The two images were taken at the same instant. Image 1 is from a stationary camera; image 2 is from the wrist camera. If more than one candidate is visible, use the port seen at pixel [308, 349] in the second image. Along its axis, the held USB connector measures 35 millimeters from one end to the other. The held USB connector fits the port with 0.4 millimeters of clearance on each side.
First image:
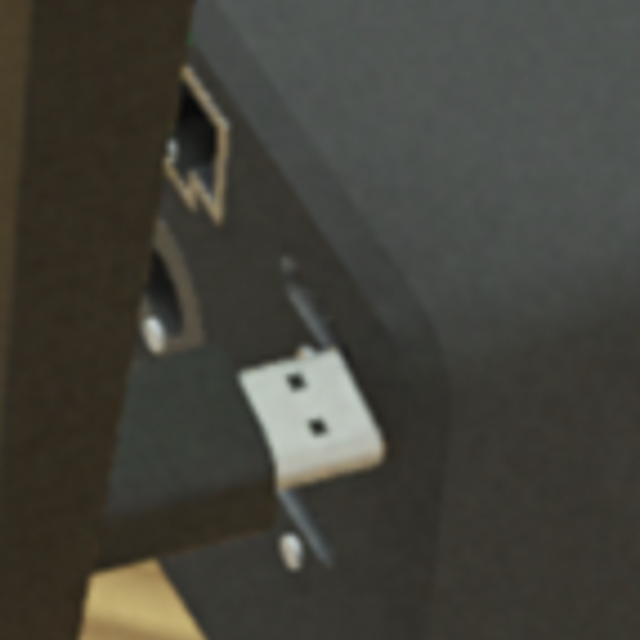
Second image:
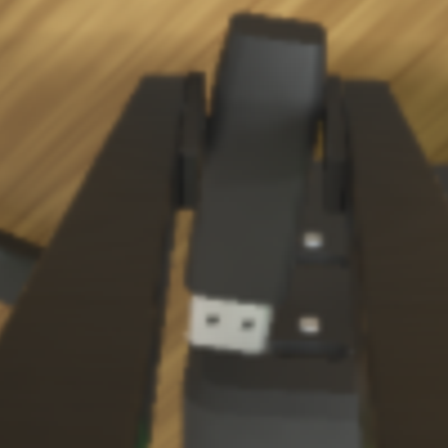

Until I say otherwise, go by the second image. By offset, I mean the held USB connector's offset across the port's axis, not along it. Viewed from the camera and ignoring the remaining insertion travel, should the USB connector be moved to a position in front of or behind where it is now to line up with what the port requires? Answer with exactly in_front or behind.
behind
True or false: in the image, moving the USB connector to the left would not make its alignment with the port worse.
False
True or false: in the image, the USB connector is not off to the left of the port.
False
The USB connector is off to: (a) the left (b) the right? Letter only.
a
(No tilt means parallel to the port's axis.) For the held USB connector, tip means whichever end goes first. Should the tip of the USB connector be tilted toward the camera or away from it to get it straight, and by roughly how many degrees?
Away from the camera, 2°
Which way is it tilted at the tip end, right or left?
left
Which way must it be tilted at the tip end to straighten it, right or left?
right
